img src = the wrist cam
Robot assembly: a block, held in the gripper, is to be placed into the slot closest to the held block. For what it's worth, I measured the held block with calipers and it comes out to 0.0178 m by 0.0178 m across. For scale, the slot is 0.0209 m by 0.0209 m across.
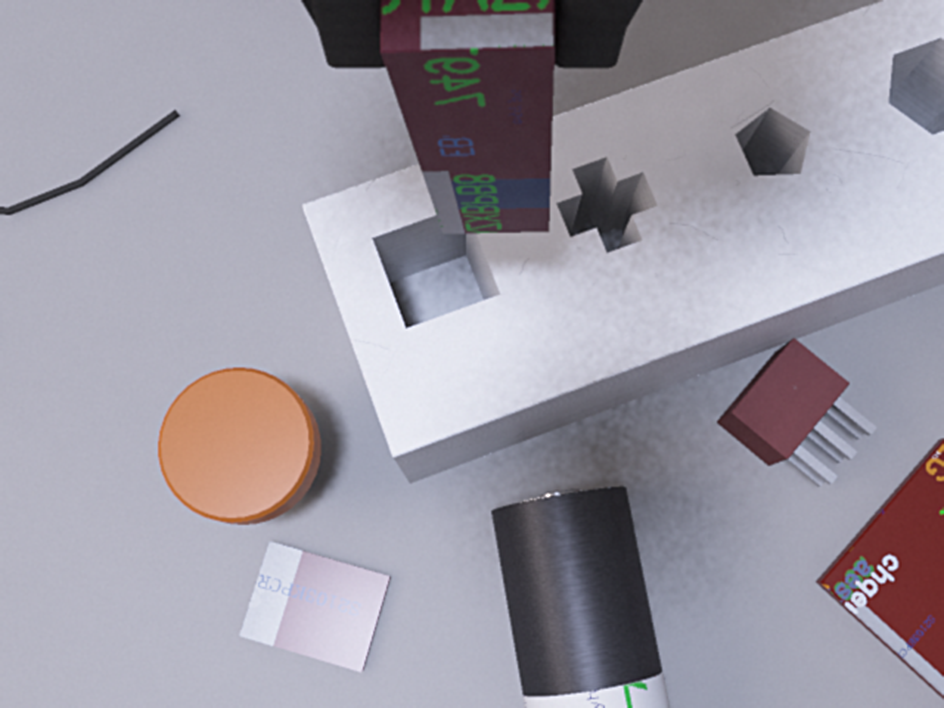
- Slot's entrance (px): x=435, y=266
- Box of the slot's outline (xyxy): [371, 204, 500, 329]
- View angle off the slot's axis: 17°
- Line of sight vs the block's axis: 18°
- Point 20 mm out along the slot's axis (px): x=432, y=236
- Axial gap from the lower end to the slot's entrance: 43.3 mm
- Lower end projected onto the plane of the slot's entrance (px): x=491, y=256

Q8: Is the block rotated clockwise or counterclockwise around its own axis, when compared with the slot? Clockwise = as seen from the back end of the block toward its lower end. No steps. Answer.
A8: Clockwise

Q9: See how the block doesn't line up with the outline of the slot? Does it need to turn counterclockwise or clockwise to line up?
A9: counterclockwise

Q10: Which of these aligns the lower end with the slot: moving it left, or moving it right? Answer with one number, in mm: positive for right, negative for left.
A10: -11.5

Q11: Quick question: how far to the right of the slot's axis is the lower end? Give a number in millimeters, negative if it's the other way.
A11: 11.5

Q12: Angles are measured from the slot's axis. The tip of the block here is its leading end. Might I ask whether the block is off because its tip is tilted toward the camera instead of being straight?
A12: No

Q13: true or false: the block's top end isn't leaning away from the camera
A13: true

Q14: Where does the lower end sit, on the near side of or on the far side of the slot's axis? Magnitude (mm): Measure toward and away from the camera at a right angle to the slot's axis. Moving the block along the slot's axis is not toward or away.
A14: 1.7 mm to the far side
